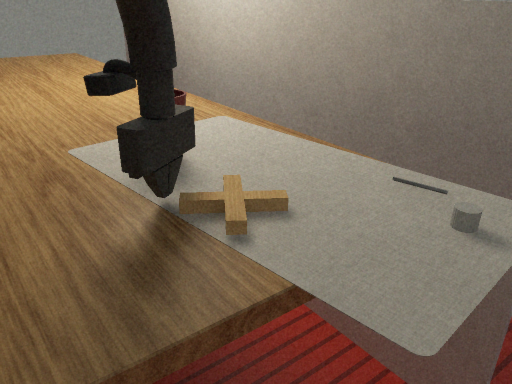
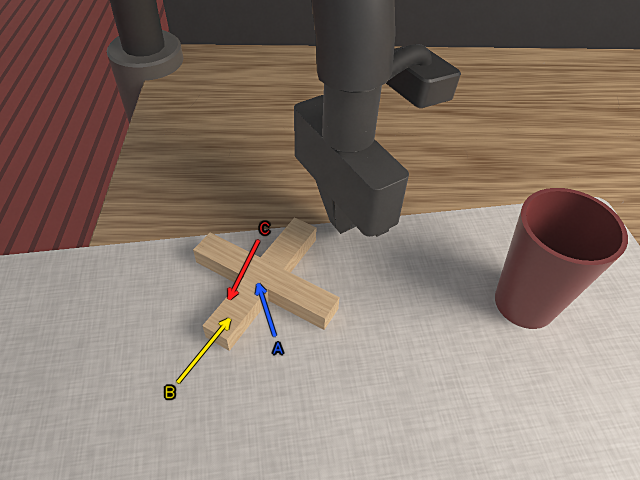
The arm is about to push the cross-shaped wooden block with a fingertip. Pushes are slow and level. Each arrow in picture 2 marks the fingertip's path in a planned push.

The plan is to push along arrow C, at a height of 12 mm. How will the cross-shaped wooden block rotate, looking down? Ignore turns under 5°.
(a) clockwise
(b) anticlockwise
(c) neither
b
